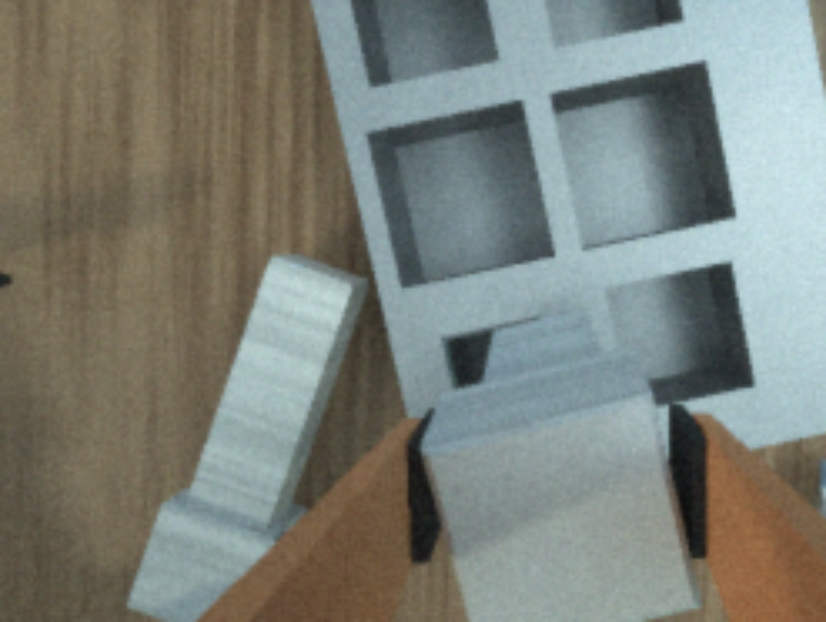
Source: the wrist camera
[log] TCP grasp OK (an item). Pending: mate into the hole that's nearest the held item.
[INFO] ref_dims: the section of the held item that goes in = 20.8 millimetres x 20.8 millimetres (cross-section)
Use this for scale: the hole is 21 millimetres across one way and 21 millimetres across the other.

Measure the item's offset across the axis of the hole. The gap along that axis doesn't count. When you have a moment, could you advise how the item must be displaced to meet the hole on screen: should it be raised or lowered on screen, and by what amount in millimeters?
Lowered, 4 mm
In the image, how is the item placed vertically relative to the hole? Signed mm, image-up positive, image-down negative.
+4 mm
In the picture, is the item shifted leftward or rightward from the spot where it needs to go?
It's shifted rightward.
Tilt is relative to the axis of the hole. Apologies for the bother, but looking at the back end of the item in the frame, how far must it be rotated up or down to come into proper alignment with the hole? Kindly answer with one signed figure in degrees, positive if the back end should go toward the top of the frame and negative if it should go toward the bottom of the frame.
+5.0°
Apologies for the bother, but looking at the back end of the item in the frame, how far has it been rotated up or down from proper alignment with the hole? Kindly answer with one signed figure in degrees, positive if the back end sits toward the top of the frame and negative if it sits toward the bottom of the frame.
-5.0°
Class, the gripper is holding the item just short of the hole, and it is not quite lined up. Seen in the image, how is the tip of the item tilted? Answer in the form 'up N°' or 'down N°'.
up 5.0°
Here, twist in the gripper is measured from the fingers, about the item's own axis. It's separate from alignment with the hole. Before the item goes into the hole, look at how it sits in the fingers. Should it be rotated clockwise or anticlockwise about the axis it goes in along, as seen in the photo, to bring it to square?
It should be rotated clockwise.
